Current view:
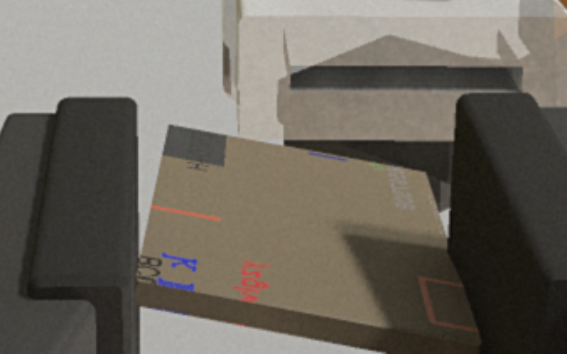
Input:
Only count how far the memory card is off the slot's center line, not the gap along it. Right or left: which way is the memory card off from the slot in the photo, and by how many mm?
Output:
Left, 13 mm

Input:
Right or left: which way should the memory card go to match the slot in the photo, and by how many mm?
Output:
Right, 13 mm

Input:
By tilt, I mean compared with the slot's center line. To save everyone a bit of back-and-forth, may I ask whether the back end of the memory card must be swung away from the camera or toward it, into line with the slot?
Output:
Away

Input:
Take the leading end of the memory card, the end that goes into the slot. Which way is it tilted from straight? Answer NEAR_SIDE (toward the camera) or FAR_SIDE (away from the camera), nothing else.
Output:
FAR_SIDE

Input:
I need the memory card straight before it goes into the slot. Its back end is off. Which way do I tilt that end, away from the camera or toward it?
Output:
Away from the camera.

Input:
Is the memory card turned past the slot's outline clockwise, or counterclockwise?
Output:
clockwise

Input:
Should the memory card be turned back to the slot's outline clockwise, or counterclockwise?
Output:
counterclockwise

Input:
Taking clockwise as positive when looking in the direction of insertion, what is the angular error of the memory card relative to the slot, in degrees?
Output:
9.8°

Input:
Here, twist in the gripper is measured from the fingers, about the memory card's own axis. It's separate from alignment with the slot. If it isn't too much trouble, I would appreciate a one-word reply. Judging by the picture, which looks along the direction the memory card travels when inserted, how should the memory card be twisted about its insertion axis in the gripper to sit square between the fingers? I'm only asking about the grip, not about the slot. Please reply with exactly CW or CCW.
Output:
CCW
